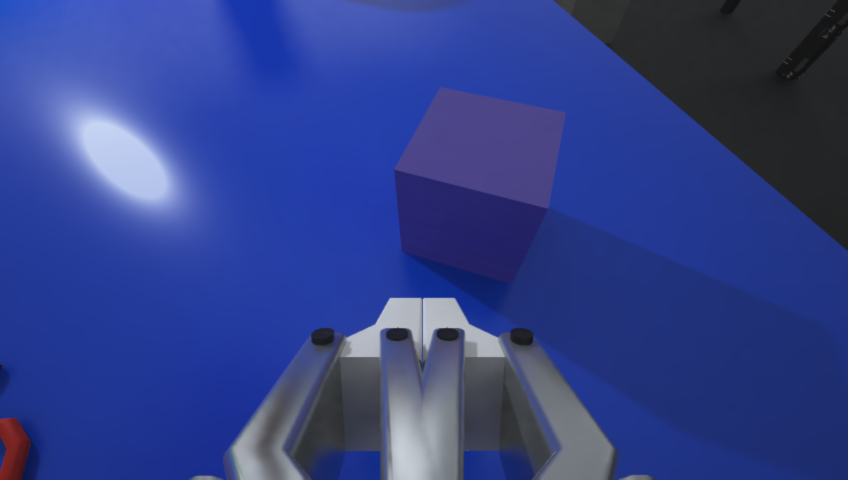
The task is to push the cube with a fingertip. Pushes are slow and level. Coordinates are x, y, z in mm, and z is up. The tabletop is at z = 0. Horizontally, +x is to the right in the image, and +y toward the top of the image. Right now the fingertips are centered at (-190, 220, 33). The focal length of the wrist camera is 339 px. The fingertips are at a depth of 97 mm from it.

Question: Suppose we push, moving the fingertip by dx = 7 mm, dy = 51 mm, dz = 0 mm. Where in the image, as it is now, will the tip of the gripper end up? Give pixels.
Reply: (440, 198)

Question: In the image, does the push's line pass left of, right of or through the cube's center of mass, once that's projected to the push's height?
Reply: Left of it

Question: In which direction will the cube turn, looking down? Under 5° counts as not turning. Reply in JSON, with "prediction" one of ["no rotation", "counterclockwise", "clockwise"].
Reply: {"prediction": "clockwise"}

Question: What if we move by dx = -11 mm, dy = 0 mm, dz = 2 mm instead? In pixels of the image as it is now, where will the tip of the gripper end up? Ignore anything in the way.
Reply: (381, 331)
